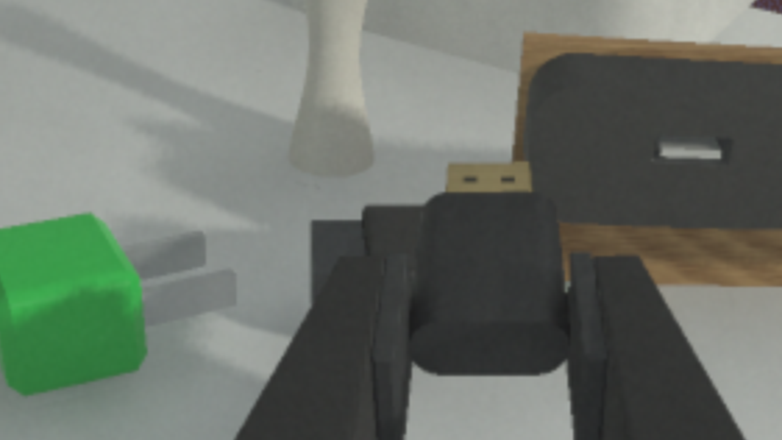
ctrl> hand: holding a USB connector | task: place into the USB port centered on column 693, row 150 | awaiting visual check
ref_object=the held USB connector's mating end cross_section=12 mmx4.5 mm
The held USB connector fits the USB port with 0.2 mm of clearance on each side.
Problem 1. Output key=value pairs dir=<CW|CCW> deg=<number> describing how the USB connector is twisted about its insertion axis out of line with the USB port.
dir=CCW deg=4.6
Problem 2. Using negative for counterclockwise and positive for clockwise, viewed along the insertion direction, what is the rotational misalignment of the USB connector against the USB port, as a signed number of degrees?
-4.6°
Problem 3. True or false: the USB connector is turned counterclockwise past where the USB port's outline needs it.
True
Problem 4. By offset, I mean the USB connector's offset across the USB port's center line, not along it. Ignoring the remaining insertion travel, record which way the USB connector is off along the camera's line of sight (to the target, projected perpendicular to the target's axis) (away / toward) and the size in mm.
Toward, 7.8 mm
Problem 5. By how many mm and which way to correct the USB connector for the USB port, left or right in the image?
30.9 mm right
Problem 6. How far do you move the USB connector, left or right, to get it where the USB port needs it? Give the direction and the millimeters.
30.9 mm right
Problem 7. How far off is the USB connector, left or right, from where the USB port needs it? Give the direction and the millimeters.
30.9 mm left
